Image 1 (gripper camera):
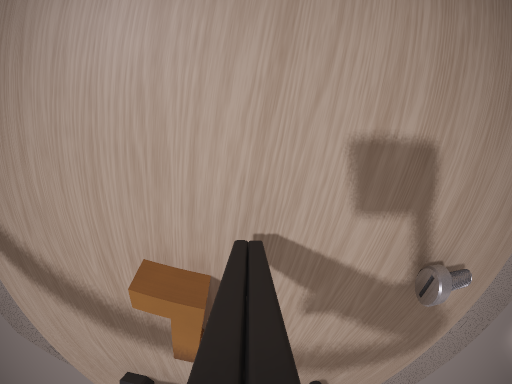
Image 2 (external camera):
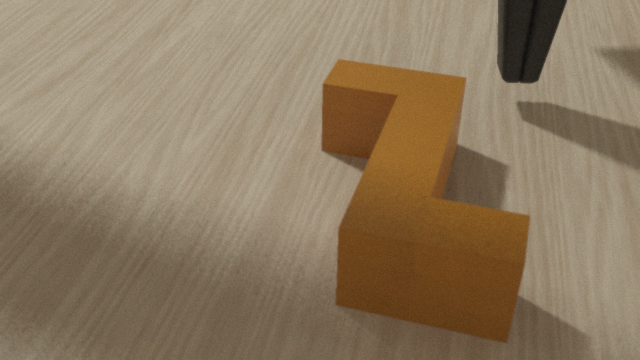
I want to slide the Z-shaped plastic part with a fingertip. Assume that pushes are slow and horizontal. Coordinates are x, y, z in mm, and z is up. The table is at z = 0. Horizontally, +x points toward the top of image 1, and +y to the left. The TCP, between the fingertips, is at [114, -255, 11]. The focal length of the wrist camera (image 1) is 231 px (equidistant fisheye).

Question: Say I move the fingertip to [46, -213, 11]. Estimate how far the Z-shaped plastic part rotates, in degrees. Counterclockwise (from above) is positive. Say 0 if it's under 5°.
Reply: 18
